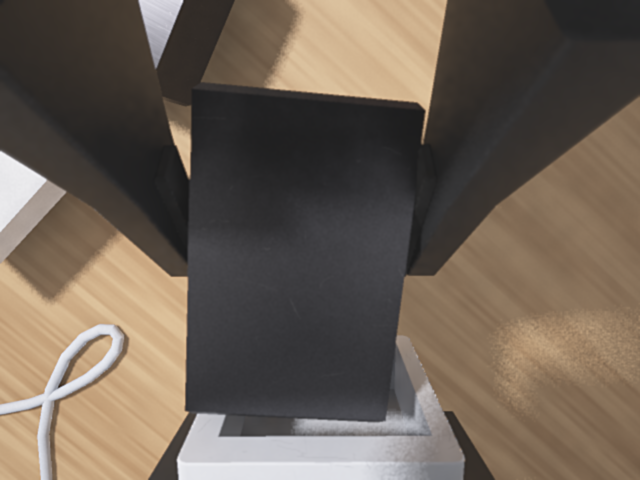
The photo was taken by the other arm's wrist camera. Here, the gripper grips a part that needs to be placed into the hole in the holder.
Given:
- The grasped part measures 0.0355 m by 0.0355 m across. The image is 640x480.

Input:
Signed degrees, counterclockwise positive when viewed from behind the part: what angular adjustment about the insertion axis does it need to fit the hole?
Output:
-2
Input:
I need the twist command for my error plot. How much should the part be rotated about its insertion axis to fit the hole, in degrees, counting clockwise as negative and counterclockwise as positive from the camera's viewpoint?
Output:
-2°
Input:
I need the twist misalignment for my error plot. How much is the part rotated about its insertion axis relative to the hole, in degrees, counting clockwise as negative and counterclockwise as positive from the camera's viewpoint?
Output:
2°
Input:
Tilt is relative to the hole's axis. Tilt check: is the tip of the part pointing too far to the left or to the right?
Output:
left
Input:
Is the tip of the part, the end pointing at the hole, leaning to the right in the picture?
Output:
No
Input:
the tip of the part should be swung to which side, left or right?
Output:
right
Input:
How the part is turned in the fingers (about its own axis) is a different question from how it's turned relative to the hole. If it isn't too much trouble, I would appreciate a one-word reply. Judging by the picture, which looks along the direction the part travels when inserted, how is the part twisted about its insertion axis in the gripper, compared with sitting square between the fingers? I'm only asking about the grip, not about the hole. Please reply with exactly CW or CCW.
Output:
CCW
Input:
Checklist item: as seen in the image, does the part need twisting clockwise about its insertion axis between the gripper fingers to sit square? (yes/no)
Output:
Yes
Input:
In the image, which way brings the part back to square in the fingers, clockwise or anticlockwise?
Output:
clockwise
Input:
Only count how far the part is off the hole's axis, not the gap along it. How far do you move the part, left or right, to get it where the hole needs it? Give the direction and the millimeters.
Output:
7.6 mm right
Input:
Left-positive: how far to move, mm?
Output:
-7.6 mm
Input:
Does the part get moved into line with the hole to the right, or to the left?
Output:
right
